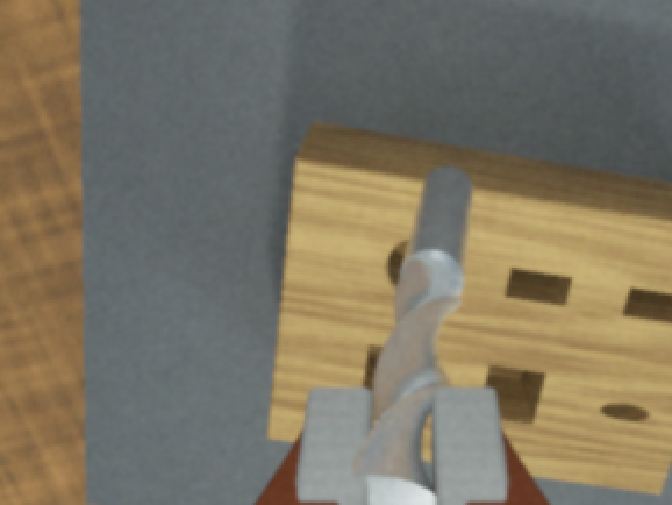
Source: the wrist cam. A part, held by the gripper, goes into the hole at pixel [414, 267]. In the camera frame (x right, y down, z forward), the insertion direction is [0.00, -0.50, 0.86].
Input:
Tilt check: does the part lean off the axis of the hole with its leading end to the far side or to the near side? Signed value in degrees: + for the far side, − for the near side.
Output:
-4
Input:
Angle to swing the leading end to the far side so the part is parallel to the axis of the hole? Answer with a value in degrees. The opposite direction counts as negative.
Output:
4
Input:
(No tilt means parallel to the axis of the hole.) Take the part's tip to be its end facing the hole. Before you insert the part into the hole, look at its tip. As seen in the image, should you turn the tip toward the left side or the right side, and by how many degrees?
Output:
The left side, 6 degrees
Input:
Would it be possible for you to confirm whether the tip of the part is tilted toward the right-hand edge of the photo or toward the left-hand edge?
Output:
It is tilted toward the right-hand edge.
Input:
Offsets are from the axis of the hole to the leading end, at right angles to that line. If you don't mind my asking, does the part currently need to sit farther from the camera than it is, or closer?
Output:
farther
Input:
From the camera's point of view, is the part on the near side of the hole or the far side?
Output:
The near side.
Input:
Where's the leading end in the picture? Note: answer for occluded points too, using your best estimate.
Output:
x=447, y=190
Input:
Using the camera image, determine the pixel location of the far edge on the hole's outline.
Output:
x=417, y=294
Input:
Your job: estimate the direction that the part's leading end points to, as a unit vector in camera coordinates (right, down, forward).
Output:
[0.10, -0.56, 0.82]
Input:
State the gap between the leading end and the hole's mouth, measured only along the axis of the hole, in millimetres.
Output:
6
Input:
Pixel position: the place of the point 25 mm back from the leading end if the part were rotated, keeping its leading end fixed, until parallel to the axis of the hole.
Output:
x=455, y=229
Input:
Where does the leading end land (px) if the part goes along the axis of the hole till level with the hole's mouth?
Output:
x=446, y=182
